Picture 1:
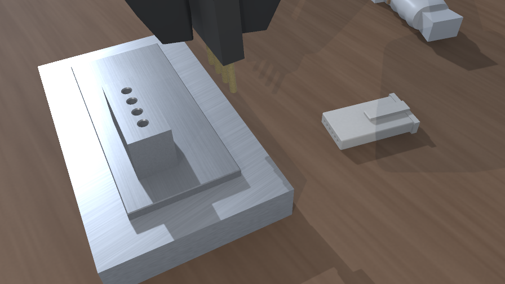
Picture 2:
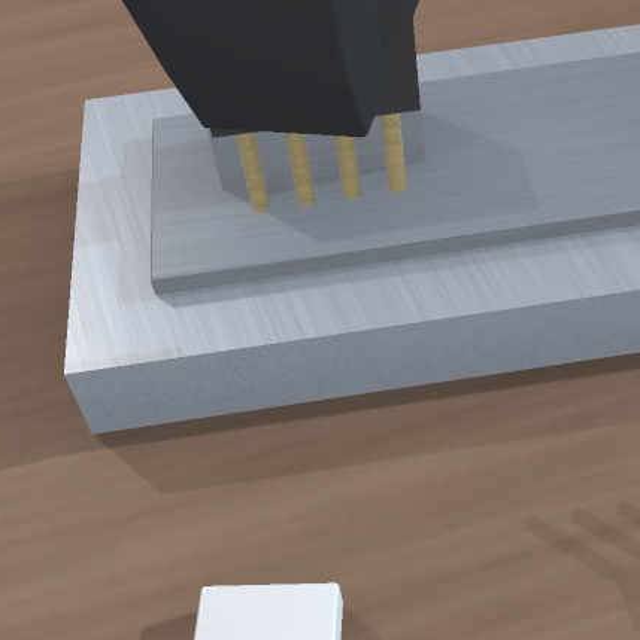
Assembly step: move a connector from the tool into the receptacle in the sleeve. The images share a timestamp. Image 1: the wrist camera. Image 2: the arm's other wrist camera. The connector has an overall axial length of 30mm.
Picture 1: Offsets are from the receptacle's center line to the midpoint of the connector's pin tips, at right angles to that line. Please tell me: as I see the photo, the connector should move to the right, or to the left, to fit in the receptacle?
To the left
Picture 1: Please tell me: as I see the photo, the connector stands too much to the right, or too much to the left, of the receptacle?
Too much to the right
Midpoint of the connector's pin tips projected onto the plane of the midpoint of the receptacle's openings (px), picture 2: (329, 198)
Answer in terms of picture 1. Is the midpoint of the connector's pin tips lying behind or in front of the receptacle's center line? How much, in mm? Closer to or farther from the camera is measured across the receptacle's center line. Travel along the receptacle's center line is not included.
Behind, 7.4 mm
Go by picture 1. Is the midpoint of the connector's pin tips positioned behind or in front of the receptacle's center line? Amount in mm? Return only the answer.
Behind, 7.4 mm
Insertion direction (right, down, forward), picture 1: [0.01, 0.71, 0.71]
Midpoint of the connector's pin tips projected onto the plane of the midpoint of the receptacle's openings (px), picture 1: (222, 76)
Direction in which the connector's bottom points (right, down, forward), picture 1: [0.07, 0.69, 0.72]
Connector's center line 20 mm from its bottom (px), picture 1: (213, 15)
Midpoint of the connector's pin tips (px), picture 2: (329, 196)
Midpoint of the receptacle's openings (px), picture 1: (134, 106)
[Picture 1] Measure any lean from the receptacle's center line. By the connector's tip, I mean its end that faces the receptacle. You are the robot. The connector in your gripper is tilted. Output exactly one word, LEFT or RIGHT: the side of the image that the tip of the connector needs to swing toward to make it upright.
LEFT
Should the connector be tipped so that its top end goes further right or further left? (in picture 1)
right
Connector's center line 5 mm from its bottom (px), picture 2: (323, 159)
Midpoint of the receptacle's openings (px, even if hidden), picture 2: (305, 59)
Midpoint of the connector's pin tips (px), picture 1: (222, 76)
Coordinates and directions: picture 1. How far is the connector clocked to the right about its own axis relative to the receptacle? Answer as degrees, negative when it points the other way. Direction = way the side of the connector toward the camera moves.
0
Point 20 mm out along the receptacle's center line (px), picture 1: (117, 42)
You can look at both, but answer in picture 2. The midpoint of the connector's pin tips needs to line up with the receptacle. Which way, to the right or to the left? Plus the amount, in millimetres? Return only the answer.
Left, 0.1 mm
